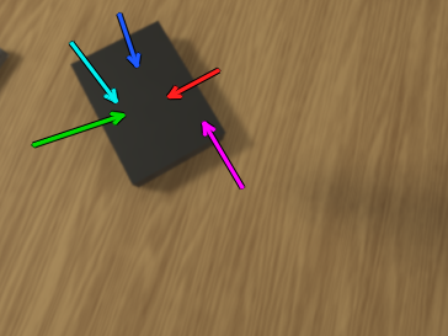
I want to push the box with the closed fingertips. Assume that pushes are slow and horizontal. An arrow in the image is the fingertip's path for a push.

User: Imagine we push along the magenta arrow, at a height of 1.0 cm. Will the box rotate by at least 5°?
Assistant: Yes.
